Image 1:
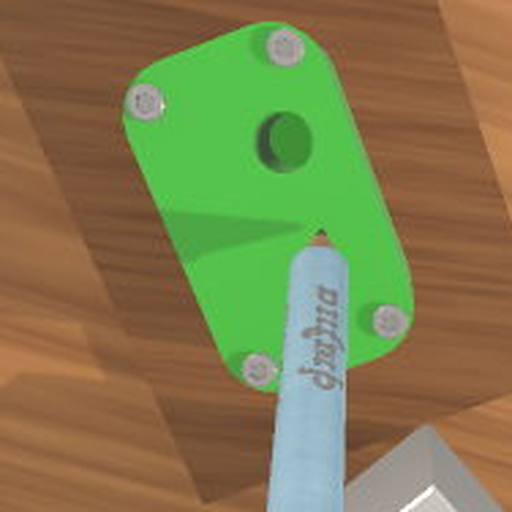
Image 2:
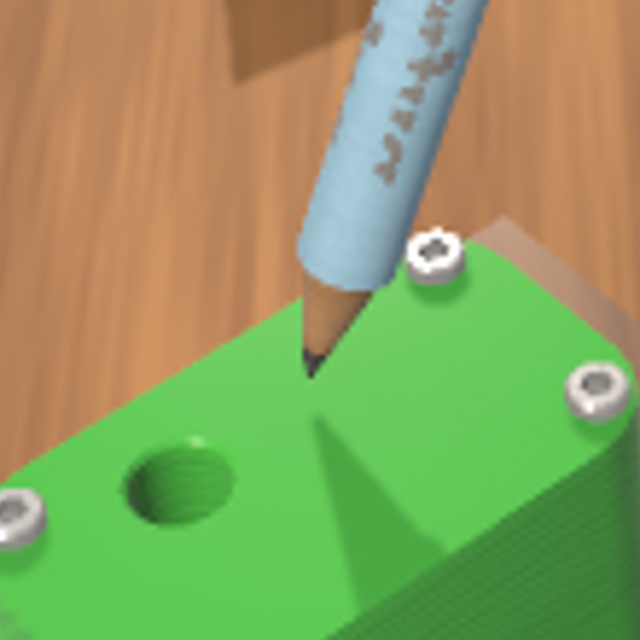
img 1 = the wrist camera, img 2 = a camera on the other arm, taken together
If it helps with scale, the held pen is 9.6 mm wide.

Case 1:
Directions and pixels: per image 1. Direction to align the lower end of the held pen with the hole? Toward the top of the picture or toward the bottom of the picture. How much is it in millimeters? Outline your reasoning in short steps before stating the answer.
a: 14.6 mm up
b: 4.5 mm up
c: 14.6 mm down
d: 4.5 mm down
Leading end at (321,231), hole at (282,144)
Gap along the axis ≈ 2.1 mm
Pushed straight in, it lands at (322,230)
Its miss has a component of 86.1 px toward the bottom of the picture
Scale that way ≈ 5.9 px/mm
Offset = 86.1 / 5.9 = 14.6 mm
Answer: a

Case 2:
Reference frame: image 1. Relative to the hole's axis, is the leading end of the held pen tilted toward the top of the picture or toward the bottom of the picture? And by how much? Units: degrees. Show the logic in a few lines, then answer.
Leading end at (321,231)
50 mm back along its center line: (311,399)
If it were straight, that would be at (301,268)
The difference has a component of 136.6 px toward the bottom of the picture
At about 7.11 px/mm, that's 136.6 / 7.11 = 19.2 mm
Its tail end leans asin(19.2 / 50) = 23° that way, so its leading end points toward the top of the picture
Answer: Up, 23°

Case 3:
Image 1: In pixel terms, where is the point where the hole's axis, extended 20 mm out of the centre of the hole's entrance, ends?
(271,148)

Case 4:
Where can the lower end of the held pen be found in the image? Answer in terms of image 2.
(309,373)

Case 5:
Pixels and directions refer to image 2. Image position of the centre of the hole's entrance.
(180,481)

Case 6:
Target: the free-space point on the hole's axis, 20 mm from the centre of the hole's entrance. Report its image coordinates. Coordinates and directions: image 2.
(147,329)

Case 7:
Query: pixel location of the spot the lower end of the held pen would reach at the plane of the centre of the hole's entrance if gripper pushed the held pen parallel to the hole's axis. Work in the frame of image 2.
(311,389)
